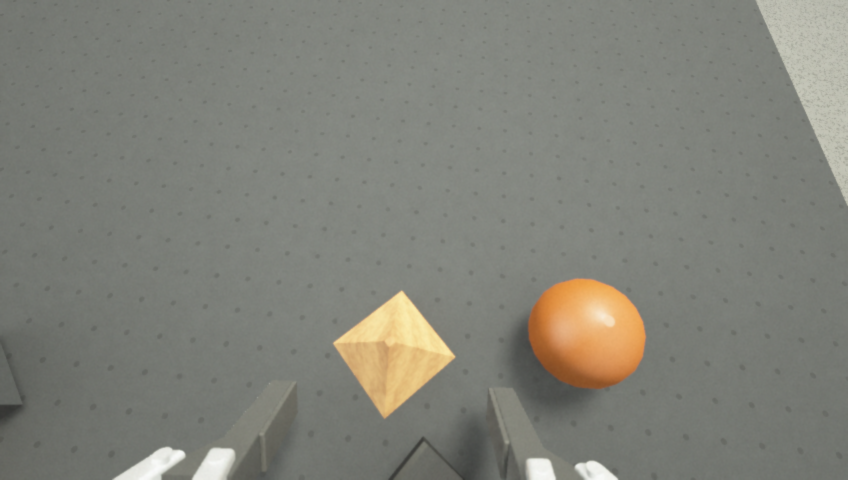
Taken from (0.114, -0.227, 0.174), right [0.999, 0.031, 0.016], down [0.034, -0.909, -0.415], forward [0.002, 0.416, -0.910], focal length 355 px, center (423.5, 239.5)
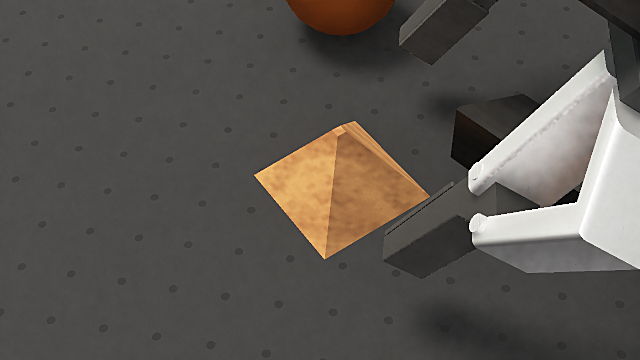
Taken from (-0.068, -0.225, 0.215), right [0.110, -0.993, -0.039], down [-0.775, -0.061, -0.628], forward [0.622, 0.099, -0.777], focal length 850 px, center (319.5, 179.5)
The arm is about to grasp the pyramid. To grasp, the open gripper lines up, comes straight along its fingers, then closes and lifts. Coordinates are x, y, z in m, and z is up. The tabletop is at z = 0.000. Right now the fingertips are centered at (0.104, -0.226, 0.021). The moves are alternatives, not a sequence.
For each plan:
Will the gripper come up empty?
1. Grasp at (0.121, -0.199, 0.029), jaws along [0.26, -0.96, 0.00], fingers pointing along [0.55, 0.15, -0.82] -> Yes
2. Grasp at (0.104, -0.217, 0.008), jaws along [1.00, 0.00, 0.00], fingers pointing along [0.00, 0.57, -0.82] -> Yes
